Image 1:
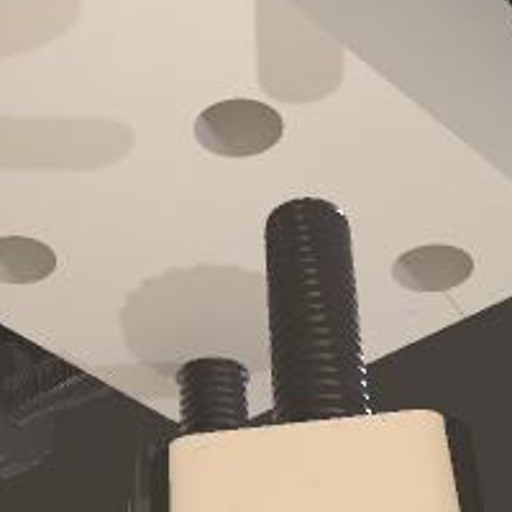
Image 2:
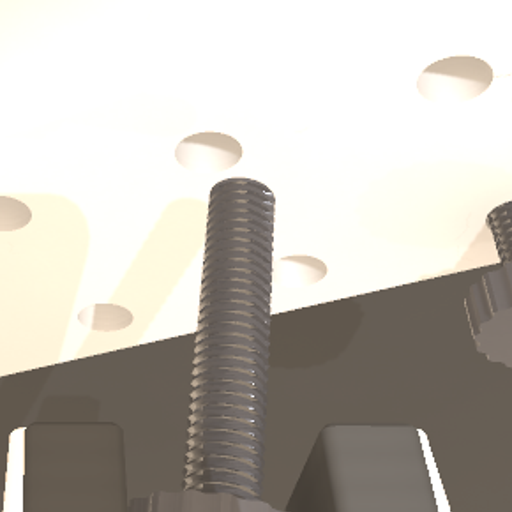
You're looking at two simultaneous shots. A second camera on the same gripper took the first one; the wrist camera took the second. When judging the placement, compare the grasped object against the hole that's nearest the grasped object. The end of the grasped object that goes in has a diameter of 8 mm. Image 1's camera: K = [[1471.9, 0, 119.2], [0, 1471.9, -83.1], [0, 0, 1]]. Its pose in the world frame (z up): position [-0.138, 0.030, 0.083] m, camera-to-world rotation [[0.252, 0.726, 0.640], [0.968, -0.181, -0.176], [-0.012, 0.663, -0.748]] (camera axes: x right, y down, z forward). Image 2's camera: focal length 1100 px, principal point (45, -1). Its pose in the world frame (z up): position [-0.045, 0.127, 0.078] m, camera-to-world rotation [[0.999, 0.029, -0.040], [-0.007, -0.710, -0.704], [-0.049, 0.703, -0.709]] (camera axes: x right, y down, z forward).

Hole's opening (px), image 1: (238, 128)
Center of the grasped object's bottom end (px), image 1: (306, 225)
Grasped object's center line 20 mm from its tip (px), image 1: (320, 406)
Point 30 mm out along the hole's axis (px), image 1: (256, 410)
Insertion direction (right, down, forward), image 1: [0.01, -0.66, 0.75]
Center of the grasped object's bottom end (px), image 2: (242, 195)
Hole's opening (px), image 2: (208, 152)
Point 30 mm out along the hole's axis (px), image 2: (223, 371)
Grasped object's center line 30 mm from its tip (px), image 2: (225, 441)
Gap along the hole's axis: 10.3 mm
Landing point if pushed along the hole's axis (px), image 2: (235, 127)
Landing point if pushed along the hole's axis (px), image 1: (297, 139)
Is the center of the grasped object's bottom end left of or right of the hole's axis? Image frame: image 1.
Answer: Right
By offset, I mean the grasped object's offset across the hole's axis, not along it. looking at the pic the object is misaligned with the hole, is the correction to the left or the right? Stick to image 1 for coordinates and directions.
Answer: to the left
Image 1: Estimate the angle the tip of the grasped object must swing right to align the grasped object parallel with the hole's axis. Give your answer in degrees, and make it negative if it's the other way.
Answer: -1
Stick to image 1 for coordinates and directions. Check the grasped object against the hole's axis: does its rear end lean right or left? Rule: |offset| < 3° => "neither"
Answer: neither
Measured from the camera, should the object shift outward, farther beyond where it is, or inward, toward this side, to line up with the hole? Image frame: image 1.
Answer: Inward
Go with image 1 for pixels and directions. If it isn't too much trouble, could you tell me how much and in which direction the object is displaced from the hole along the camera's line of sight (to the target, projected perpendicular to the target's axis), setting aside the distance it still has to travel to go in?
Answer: 2.2 mm away from the camera
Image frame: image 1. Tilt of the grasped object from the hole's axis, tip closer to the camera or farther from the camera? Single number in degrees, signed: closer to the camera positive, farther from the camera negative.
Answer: -8
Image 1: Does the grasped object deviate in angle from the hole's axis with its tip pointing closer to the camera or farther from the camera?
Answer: Farther
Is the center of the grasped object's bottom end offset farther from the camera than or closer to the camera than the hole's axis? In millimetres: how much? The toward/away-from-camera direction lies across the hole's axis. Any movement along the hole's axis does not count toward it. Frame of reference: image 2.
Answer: Closer, 4.8 mm
